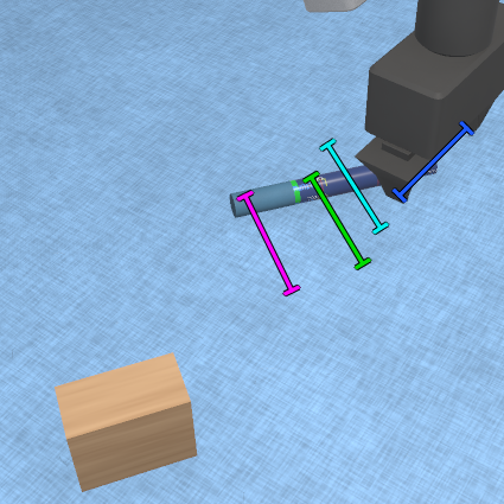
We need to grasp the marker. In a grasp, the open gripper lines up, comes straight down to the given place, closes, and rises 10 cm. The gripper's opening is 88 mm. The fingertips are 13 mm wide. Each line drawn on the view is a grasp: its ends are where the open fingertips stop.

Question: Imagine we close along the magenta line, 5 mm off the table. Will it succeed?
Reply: Yes.
